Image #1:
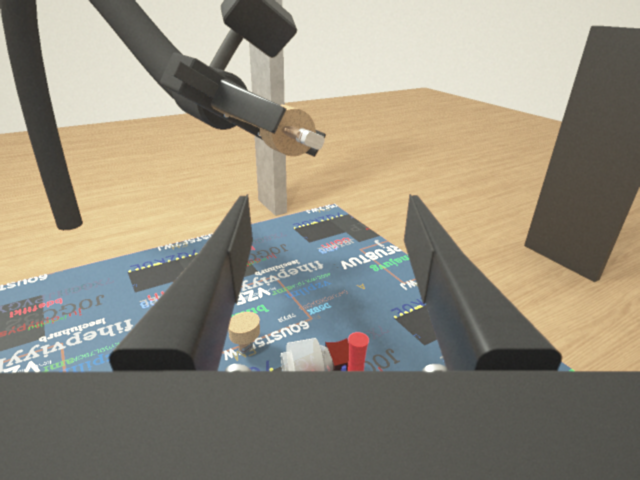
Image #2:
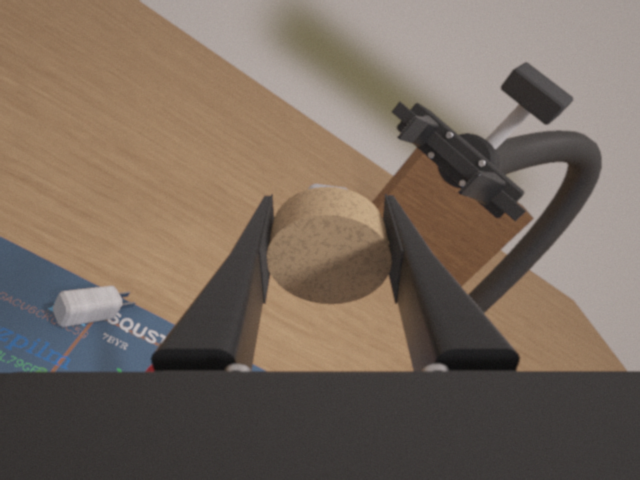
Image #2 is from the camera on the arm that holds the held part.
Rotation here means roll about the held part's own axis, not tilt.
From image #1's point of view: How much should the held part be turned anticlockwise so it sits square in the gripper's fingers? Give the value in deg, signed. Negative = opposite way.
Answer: -7.8
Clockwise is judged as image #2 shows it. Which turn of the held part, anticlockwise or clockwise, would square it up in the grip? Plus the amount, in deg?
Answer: Anticlockwise, 7.8°
